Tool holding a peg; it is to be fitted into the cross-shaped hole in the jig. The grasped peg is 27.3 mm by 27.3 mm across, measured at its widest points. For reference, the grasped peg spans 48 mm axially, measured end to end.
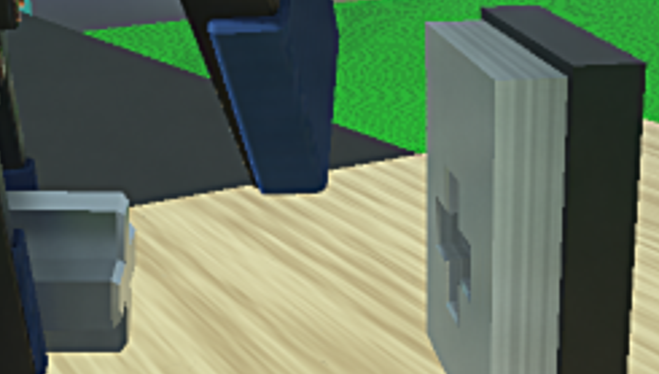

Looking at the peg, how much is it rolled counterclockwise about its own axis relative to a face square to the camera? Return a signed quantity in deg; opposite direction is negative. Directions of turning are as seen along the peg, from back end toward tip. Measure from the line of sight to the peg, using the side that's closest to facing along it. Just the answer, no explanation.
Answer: -24

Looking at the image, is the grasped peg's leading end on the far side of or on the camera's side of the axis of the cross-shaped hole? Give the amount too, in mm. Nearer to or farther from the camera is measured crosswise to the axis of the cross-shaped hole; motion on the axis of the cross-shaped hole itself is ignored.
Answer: Can't tell exactly from this view: probably between 5.0 mm to the camera's side and 5.0 mm to the far side. A closer look or another angle would help.

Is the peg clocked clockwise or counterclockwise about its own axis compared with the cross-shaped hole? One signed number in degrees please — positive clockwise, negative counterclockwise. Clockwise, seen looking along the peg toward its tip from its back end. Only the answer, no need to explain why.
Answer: 2

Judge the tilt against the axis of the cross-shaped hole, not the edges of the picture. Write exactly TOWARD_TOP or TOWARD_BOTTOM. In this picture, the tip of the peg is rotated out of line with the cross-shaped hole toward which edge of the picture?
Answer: TOWARD_BOTTOM

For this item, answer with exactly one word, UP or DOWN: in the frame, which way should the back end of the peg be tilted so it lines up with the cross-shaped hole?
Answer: DOWN

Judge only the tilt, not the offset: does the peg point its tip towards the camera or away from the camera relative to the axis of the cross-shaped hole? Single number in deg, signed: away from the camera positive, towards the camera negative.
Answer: -3

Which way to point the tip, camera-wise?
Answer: Away from the camera.
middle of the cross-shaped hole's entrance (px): (452, 246)
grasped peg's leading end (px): (128, 272)
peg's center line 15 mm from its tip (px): (40, 272)
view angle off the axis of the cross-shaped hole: 78°
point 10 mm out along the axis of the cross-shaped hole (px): (401, 250)
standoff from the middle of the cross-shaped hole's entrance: 59.8 mm
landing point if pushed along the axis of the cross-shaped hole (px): (452, 246)
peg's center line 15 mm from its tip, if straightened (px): (39, 280)
